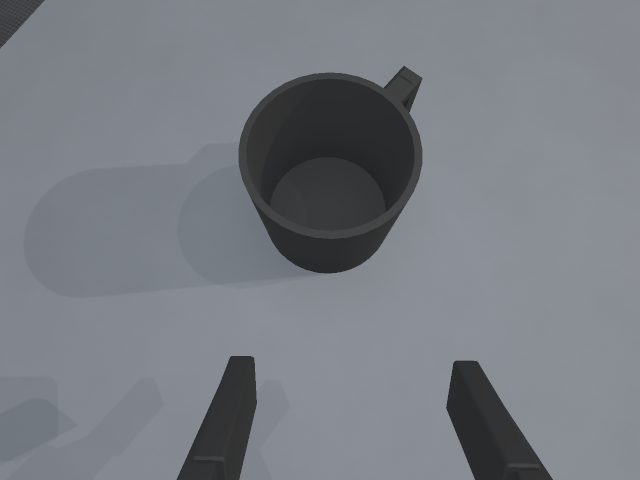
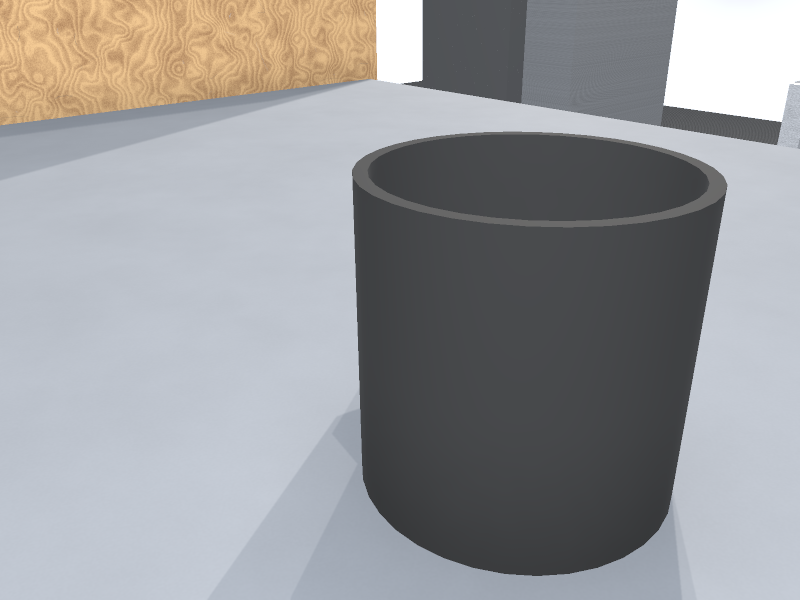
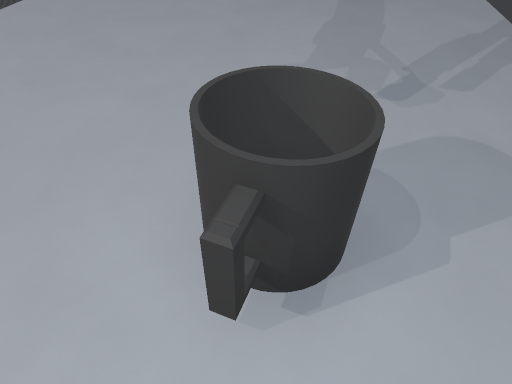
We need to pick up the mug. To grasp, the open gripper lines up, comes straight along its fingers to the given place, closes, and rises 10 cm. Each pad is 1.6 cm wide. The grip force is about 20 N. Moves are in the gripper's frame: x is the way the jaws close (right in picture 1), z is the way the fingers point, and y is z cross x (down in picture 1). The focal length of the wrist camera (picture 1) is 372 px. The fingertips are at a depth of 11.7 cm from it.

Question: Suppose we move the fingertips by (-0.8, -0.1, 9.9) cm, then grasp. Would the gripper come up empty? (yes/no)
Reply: yes
